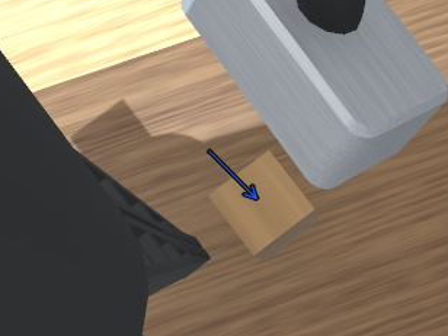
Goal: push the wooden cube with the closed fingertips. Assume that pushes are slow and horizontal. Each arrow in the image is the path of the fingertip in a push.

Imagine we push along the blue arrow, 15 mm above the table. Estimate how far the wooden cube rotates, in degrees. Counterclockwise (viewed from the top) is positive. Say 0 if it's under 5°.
0
